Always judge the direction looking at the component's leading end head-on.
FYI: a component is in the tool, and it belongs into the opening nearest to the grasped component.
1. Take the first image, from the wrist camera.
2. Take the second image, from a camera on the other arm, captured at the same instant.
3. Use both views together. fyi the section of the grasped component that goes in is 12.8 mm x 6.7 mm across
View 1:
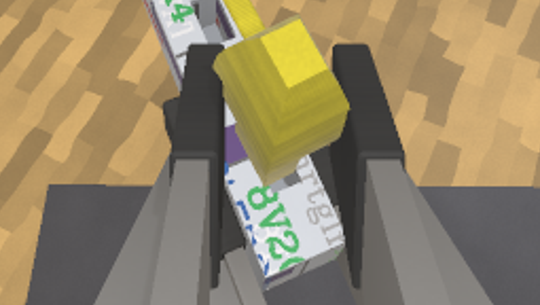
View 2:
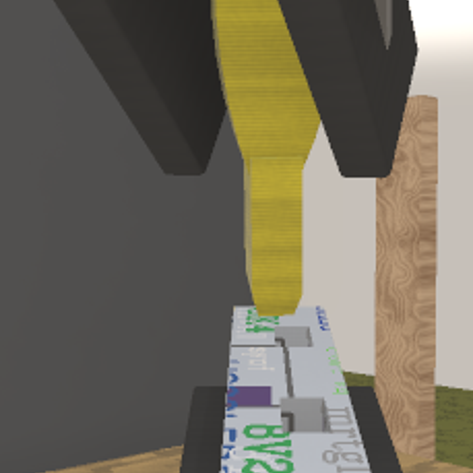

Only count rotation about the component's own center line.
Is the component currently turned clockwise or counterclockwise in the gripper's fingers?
clockwise

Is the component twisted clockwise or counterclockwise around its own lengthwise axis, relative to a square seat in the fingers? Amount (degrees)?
clockwise, 28°
